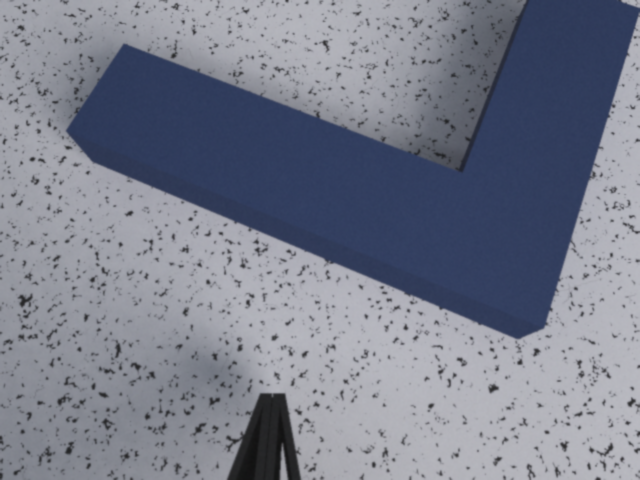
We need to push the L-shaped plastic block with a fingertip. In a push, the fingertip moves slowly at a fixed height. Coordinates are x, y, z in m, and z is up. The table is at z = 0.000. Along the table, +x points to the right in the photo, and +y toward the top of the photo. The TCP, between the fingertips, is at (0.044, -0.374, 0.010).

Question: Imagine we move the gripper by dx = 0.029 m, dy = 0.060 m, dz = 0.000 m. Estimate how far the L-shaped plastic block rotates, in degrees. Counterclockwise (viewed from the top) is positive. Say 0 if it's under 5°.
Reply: 0

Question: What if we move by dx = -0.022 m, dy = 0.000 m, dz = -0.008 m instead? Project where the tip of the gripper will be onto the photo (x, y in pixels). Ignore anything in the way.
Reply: (184, 412)
